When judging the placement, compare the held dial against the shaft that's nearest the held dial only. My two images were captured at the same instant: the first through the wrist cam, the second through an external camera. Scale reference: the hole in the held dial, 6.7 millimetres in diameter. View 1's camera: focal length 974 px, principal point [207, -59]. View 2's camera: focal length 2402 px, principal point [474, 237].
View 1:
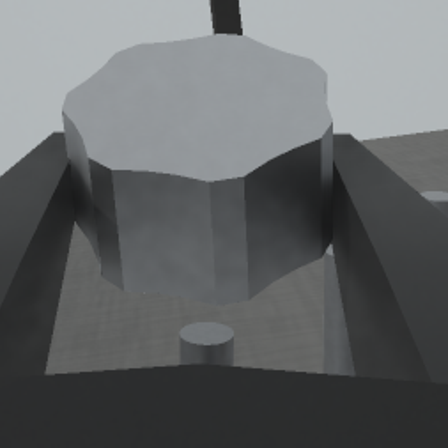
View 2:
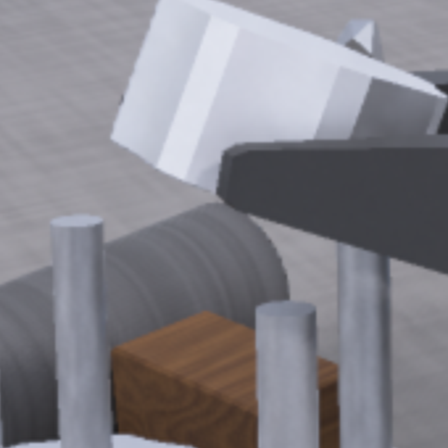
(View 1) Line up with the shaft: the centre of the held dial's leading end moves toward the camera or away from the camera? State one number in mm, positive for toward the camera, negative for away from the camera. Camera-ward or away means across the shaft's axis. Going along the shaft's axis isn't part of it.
+3.2
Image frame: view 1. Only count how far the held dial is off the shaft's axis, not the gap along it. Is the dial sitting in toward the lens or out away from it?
out
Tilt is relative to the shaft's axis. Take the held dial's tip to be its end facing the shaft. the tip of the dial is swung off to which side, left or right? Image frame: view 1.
right
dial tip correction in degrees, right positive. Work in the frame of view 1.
-3
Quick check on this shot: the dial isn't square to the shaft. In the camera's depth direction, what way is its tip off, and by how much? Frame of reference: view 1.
Away from the camera, 22°
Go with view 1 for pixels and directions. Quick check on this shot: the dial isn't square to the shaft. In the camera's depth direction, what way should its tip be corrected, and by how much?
Toward the camera, 22°
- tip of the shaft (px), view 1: [206, 333]
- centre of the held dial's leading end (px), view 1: [206, 213]
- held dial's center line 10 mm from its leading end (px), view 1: [202, 143]
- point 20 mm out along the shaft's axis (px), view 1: [208, 162]
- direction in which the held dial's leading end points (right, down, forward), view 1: [0.05, 0.92, 0.38]
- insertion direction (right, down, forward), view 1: [-0.01, 1.00, 0.02]
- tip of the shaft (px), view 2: [285, 308]
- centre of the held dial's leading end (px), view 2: [253, 189]
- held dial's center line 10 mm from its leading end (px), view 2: [287, 98]
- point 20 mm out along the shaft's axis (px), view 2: [281, 119]
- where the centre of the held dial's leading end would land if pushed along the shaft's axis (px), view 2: [257, 312]
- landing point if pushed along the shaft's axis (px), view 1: [205, 321]
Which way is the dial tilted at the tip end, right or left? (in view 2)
Left
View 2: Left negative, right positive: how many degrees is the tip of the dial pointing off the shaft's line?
-21°
